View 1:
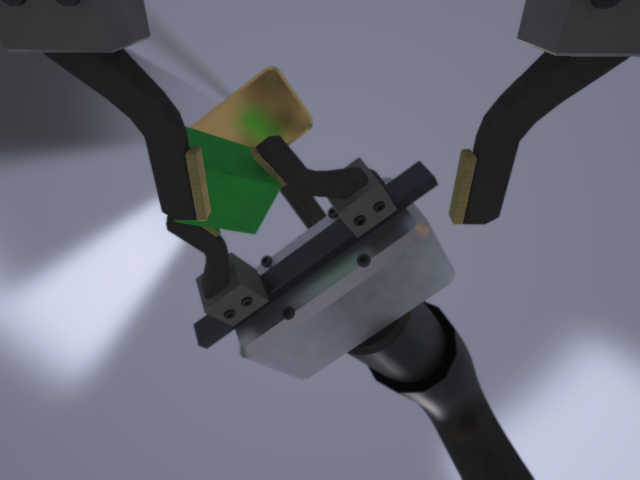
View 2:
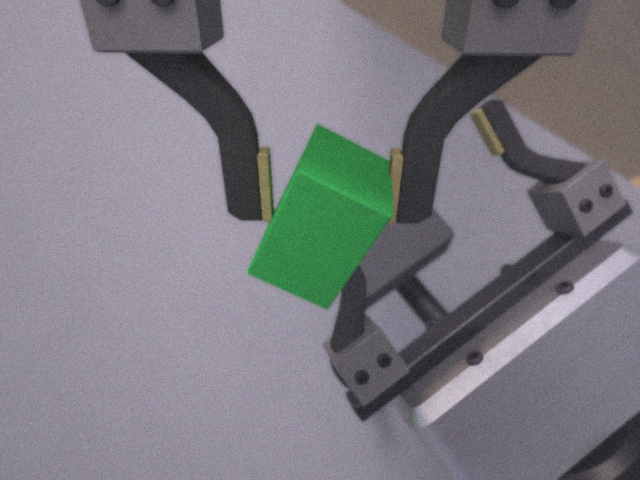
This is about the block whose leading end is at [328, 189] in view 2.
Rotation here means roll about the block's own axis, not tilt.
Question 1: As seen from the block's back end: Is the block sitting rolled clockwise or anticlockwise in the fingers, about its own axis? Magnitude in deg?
clockwise, 25 degrees
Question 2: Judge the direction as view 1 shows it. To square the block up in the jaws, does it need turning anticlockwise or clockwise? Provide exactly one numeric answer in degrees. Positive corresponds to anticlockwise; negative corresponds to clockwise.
-25
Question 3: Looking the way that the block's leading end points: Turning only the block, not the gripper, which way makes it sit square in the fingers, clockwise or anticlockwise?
anticlockwise
